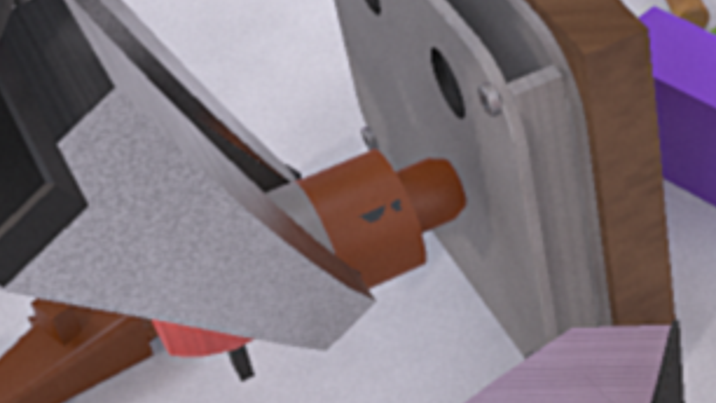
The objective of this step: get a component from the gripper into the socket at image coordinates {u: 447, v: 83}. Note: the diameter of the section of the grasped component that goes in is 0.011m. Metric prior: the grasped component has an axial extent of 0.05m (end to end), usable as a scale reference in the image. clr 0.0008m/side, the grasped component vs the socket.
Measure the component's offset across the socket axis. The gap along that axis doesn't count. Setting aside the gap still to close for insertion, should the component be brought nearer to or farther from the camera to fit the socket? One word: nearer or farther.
nearer
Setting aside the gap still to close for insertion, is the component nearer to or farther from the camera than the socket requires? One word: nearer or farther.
farther
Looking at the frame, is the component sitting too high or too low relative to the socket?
Too low
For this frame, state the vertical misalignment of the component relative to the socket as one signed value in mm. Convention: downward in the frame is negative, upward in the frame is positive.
-15.2 mm
